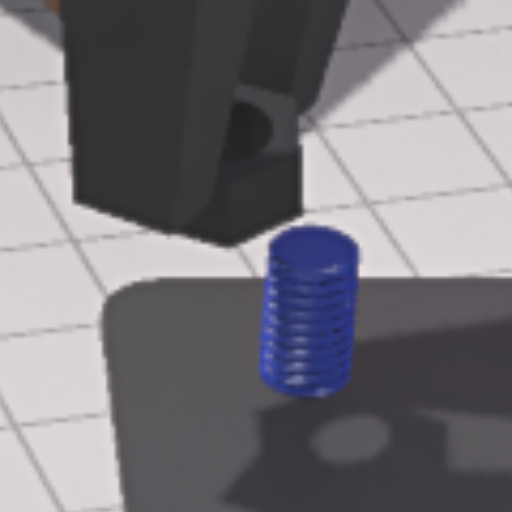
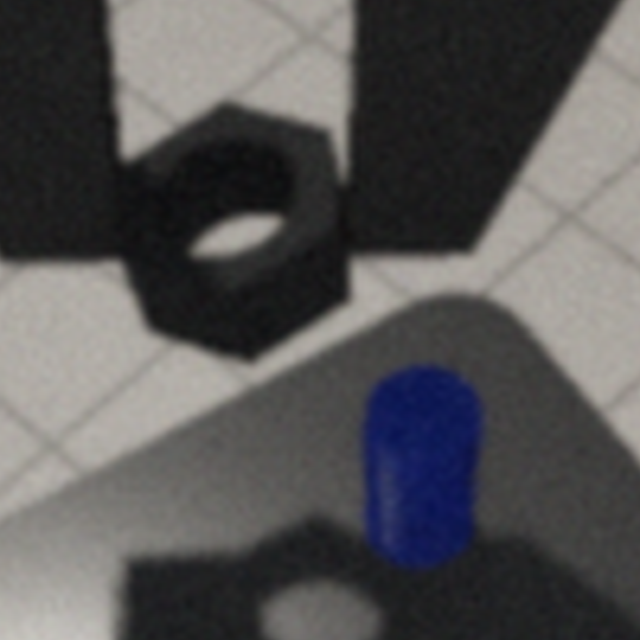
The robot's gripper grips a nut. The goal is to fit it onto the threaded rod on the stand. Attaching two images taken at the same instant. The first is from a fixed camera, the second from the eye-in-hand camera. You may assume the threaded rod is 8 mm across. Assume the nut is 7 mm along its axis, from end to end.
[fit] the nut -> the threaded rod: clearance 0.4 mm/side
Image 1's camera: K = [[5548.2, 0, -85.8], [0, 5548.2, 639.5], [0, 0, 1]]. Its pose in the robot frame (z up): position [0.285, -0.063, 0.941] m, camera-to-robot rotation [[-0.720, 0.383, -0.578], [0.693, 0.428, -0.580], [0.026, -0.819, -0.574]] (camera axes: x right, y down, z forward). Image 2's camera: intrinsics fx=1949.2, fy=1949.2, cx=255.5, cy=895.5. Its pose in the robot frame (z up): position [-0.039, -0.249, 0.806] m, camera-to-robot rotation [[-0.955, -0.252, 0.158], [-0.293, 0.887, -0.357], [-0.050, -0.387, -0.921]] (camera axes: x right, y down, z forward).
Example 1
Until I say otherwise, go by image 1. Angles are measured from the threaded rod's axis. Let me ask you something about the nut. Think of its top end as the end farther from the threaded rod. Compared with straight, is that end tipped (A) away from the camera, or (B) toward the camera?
B
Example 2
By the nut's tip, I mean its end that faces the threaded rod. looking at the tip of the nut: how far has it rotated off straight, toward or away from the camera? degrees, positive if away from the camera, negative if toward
+8°
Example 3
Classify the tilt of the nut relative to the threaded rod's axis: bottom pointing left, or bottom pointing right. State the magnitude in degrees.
right, 4 degrees
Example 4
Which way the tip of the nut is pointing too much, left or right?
It points too much to the right.
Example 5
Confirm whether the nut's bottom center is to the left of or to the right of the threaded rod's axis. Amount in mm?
left, 7.9 mm
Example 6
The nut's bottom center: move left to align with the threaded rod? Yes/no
no
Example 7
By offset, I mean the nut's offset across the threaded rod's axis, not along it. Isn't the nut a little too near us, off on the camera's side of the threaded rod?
Yes
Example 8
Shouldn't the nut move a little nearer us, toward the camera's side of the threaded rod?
No
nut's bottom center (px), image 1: [222, 196]
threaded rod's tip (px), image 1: [314, 246]
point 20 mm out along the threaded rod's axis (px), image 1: [330, 37]
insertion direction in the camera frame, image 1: [-0.03, 0.82, 0.57]
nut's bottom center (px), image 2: [249, 273]
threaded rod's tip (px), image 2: [423, 410]
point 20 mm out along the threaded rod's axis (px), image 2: [433, 188]
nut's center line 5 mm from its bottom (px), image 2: [232, 215]
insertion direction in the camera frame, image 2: [0.05, 0.39, 0.92]
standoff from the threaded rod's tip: 9.1 mm
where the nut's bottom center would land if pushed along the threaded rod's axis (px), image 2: [256, 367]
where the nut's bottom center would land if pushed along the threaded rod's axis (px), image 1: [215, 291]
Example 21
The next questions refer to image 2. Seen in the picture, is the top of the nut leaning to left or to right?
left
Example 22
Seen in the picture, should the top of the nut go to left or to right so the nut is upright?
right
